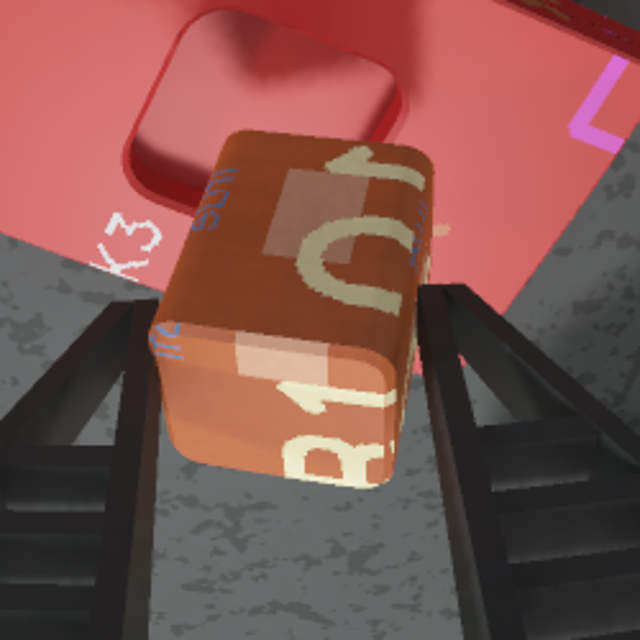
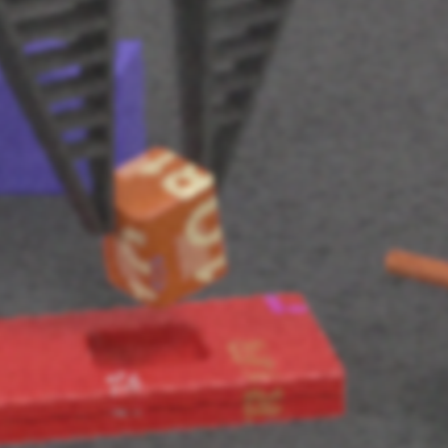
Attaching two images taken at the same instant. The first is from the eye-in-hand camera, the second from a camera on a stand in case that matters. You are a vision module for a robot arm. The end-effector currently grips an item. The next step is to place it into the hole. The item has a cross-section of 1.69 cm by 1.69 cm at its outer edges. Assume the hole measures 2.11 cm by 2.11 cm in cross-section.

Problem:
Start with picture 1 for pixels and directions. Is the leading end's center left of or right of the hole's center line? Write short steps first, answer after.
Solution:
Leading end at (331, 209), hole at (263, 135)
Gap along the axis ≈ 12.2 mm
Pushed straight in, it lands at (322, 130)
Its miss has a component of 58.7 px right
Scale that way ≈ 11.03 px/mm
Offset = 58.7 / 11.03 = 5.3 mm
Answer: Right

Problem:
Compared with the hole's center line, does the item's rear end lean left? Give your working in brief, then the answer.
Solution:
Leading end at (331, 209)
20 mm back along its center line: (276, 405)
If it were straight, that would be at (349, 381)
The difference has a component of 74.5 px left
At about 14.55 px/mm, that's 74.5 / 14.55 = 5.1 mm
Its rear end leans asin(5.1 / 20) = 15° that way, so its leading end points right
Answer: Yes

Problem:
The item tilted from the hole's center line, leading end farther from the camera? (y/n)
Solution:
No

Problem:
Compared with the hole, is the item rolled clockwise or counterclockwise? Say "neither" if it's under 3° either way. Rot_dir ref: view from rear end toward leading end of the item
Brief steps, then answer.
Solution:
Across its leading end, its midline runs from (238, 199) to (425, 219)
Matched to the hole, that would run from (245, 168) to (413, 249)
So it's rolled about 28° counterclockwise
Answer: Counterclockwise
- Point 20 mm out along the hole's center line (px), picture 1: (267, 275)
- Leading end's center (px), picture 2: (167, 276)
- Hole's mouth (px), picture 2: (147, 345)
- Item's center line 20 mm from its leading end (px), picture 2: (151, 186)
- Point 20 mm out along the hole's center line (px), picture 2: (143, 243)
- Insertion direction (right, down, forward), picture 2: [0.10, 0.91, 0.41]
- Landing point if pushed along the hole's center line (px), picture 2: (169, 338)

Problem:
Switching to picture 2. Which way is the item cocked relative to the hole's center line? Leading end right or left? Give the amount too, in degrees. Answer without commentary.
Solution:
Right, 7°
